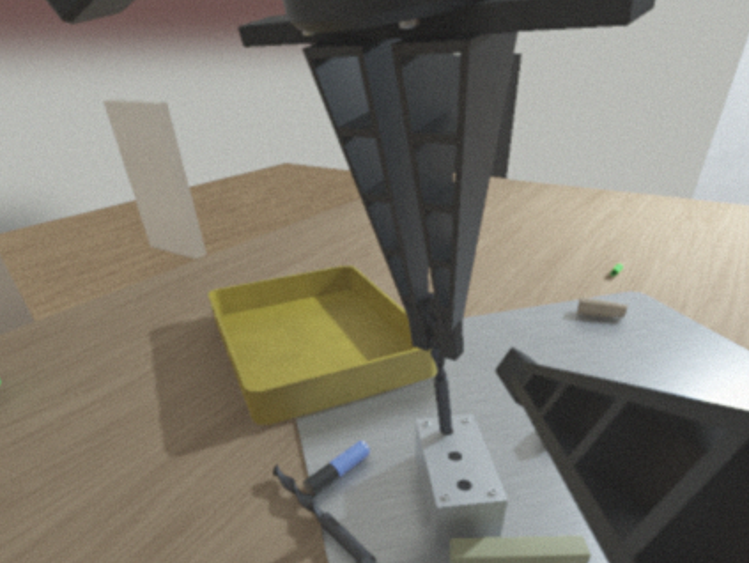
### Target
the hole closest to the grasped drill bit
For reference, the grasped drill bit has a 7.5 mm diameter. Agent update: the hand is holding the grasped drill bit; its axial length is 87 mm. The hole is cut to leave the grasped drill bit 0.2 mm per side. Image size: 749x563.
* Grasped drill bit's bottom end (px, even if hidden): (446, 429)
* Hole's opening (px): (446, 430)
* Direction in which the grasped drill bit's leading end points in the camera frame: [0.15, 0.69, 0.71]
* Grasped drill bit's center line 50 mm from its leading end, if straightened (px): (451, 351)
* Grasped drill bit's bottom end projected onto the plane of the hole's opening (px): (445, 431)
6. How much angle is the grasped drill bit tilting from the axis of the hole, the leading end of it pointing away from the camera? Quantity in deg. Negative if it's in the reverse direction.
10
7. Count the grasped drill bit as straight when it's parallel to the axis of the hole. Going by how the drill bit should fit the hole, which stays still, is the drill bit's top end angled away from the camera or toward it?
The top end is angled 10 degrees toward the camera.
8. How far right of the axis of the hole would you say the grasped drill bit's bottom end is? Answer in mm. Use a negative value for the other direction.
-1
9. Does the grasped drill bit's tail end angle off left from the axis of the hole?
Yes
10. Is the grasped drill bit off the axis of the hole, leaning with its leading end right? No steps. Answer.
Yes
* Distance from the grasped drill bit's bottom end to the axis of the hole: 1 mm
